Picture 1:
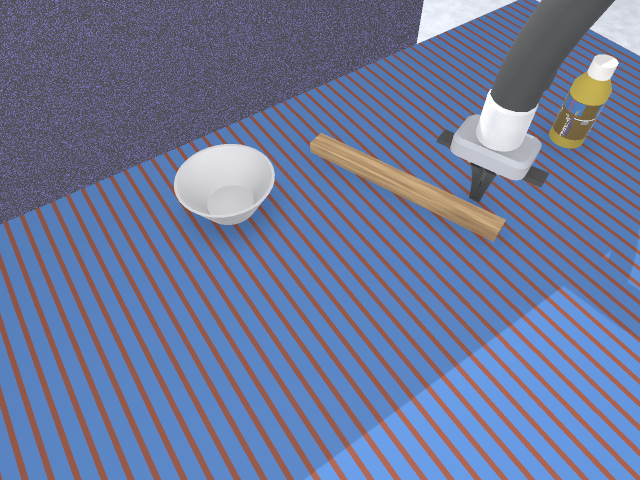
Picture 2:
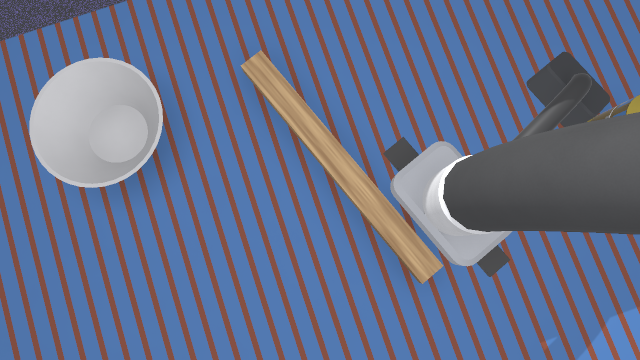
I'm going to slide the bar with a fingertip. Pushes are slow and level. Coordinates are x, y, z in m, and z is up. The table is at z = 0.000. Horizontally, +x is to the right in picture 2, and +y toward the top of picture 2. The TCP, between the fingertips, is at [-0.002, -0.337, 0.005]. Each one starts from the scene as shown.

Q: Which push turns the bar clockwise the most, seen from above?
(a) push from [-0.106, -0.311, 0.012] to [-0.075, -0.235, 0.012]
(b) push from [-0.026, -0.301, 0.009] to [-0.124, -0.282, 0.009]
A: (a)

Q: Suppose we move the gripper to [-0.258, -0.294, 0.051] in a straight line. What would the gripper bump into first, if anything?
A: The bar

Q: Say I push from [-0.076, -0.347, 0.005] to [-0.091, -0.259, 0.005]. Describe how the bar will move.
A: It slides along with almost no turn.

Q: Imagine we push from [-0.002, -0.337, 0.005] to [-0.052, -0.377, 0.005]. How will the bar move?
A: It slides, and turns clockwise by about 20° (seen from above).

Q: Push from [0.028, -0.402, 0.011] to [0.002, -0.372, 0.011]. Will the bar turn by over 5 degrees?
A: No.

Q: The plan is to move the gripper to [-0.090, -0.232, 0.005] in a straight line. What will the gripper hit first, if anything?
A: Nothing
